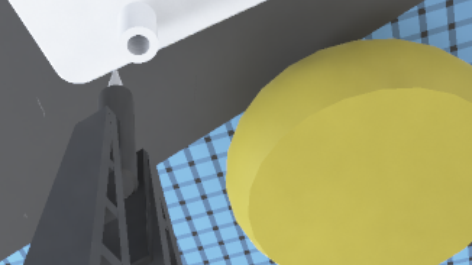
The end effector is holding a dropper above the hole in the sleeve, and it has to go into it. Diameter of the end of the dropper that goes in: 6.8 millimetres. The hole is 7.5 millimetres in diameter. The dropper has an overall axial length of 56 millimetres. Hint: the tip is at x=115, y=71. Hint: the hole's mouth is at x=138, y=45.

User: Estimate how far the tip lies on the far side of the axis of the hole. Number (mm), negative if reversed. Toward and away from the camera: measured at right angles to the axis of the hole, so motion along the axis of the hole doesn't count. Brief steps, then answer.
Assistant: Tip at x=115, y=71, hole at x=138, y=45
Gap along the axis ≈ 8.5 mm
Pushed straight in, it lands at x=115, y=58
Its miss has a component of 12.7 px away from the camera
Scale that way ≈ 2.71 px/mm
Offset = 12.7 / 2.71 = 4.7 mm
So: 4.7
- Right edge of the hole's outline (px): x=149, y=44
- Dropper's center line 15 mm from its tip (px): x=115, y=97
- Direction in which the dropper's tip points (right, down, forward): [-0.01, -0.60, 0.80]
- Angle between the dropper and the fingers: 1°
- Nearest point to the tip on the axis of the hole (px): x=139, y=58
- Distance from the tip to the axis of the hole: 9.0 mm
